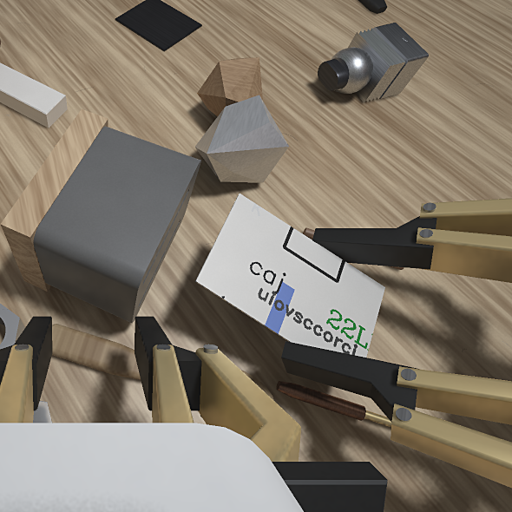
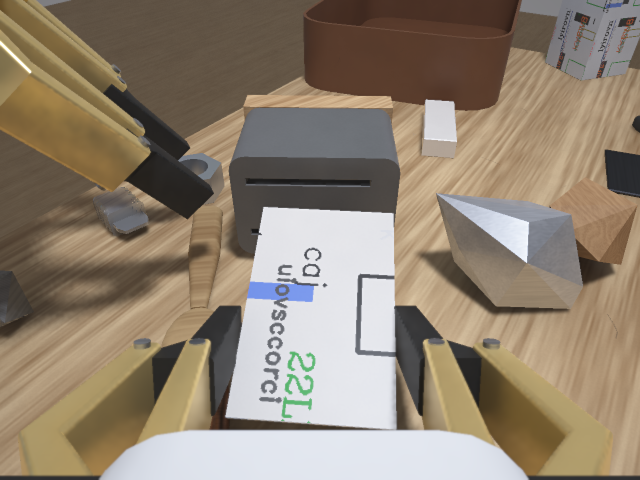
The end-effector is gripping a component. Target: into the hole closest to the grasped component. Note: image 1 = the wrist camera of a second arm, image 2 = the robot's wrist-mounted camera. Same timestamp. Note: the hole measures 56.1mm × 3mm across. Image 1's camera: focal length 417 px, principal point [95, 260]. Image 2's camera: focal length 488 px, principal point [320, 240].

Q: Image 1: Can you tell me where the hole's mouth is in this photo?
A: [167, 233]
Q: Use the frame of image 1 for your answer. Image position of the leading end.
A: [218, 235]
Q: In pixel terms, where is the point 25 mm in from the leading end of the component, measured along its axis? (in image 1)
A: [263, 264]
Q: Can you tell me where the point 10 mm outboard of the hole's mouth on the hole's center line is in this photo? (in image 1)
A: [187, 241]
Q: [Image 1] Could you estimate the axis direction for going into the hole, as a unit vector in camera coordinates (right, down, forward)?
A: [-0.89, -0.39, 0.22]
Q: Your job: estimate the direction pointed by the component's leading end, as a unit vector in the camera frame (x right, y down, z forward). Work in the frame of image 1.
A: [-0.84, -0.54, -0.01]
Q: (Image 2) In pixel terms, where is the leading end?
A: [328, 210]
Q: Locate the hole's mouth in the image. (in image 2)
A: [307, 182]
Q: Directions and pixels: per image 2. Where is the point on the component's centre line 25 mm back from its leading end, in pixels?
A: [323, 261]
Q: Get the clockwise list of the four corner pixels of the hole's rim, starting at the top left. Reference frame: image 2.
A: [245, 179], [370, 180], [369, 186], [246, 184]
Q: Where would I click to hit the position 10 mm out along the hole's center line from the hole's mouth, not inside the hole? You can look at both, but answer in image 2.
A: [306, 195]
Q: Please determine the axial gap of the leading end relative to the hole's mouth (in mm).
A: 21.5 mm
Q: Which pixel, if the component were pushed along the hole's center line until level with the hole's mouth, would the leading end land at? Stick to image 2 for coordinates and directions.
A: [328, 182]
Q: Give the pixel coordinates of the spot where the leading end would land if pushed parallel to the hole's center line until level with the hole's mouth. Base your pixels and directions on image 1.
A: [175, 218]
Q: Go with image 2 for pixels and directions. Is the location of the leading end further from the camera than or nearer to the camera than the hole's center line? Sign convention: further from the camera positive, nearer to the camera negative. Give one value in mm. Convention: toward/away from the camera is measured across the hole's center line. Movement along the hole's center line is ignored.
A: -0.7
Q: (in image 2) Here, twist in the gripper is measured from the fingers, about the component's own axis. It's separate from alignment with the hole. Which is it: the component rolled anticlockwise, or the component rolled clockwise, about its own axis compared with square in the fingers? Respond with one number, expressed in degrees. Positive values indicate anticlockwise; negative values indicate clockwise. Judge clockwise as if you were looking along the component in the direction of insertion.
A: 1
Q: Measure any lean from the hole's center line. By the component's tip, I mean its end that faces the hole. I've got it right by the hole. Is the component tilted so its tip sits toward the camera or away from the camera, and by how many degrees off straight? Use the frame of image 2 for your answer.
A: Tip toward the camera, 16°
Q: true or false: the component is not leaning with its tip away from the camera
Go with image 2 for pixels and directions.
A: true
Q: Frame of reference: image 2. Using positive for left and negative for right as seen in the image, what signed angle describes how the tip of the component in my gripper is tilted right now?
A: -2°
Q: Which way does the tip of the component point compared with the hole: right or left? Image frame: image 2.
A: Right
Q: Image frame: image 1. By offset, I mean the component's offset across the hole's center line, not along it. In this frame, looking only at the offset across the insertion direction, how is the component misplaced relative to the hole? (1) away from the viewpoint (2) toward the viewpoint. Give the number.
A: 1
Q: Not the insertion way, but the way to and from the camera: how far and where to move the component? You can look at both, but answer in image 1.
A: 5.0 mm closer to the camera
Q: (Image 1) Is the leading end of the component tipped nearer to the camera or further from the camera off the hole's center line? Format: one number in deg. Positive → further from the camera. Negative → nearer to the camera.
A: -12
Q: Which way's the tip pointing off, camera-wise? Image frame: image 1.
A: Toward the camera.
